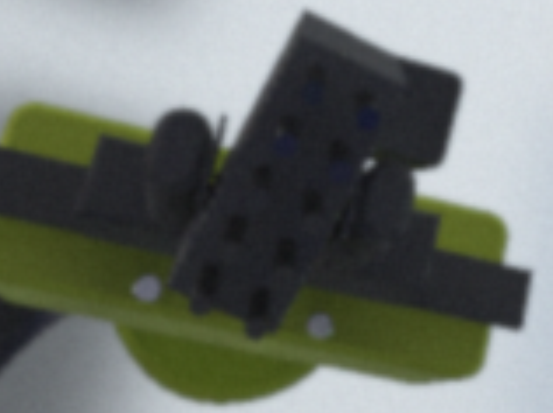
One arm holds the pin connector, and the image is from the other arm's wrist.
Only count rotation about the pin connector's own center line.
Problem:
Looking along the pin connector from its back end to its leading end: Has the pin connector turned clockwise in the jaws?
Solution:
no
